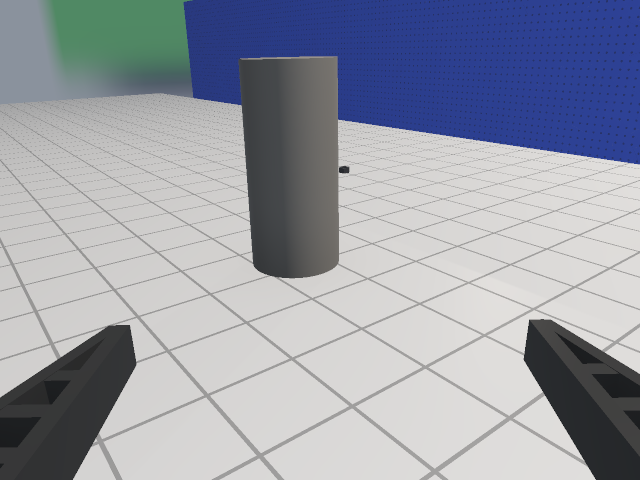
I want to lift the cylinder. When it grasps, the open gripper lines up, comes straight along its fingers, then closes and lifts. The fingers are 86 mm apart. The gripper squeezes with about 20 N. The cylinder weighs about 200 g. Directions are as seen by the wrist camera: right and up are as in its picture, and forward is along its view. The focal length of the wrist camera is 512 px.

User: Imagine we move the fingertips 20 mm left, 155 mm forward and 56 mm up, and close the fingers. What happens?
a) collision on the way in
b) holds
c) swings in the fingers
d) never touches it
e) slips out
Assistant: e
